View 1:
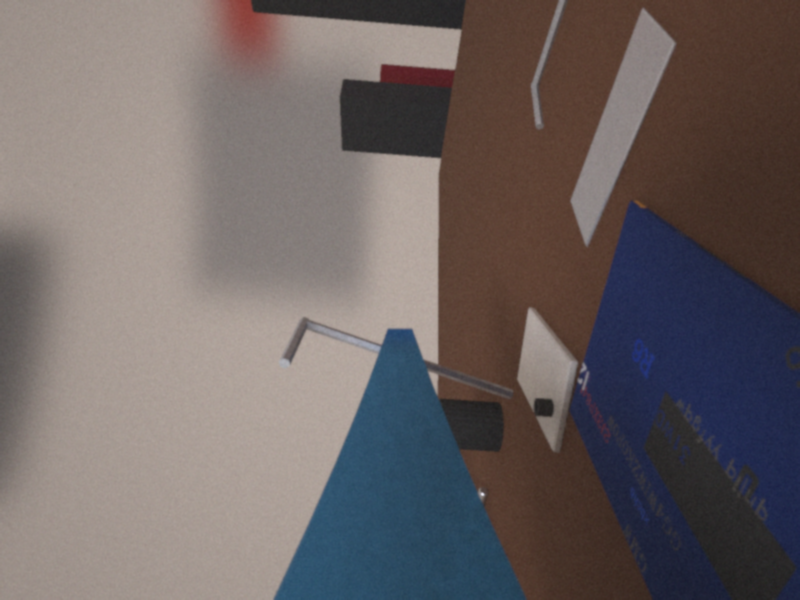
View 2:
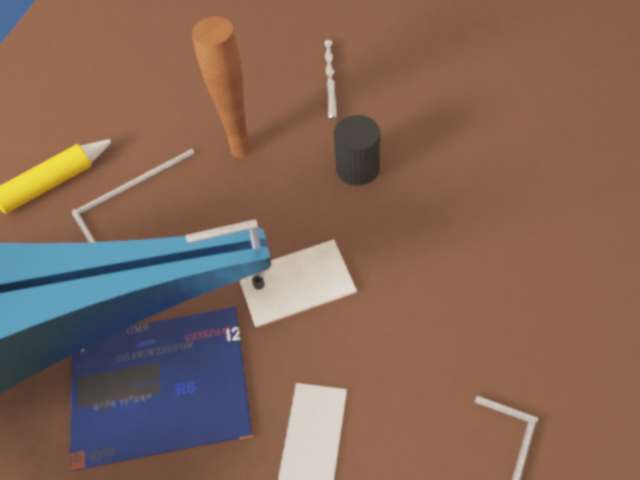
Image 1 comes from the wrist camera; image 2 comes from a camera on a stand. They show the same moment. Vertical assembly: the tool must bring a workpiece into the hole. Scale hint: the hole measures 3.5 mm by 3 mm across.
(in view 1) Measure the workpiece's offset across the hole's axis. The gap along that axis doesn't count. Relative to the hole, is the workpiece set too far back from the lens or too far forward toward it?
Too far back from the lens, 0.8 mm.
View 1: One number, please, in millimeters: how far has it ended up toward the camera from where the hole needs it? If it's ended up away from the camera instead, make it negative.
-0.8 mm
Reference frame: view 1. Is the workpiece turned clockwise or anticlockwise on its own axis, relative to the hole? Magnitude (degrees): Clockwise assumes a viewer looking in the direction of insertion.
Can't tell exactly from this view: somewhere between 35 degrees clockwise and 2 degrees anticlockwise. A closer look or another angle would help.
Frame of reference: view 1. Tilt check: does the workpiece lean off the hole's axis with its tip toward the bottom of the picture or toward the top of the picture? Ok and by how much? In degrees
down, 14 degrees
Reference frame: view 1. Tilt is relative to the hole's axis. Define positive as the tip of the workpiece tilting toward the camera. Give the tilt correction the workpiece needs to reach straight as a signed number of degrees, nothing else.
8
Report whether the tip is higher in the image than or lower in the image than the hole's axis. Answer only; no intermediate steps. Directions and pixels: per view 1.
higher
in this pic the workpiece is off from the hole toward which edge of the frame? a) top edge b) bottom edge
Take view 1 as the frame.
a
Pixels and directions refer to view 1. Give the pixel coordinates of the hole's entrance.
(536, 406)
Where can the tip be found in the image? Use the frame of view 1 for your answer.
(511, 394)
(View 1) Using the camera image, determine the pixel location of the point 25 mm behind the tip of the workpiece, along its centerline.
(441, 370)
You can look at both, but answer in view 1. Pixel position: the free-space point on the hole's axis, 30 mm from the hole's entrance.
(444, 400)
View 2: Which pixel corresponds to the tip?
(261, 274)
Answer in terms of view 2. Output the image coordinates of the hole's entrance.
(257, 279)
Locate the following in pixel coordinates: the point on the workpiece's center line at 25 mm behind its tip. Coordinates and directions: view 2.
(258, 259)
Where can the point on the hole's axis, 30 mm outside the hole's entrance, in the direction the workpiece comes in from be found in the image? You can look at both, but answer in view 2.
(248, 246)
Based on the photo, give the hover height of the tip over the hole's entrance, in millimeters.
8.0 mm
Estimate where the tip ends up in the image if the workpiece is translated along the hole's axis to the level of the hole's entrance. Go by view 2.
(263, 282)
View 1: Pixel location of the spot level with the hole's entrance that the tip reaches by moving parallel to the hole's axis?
(535, 396)
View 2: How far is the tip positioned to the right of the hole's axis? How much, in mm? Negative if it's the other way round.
2.5
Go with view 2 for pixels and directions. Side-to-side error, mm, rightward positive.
2.5 mm
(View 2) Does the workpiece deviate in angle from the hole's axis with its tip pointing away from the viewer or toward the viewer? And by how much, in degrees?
away, 16 degrees
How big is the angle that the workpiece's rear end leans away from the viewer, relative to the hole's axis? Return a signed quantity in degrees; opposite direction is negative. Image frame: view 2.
-16
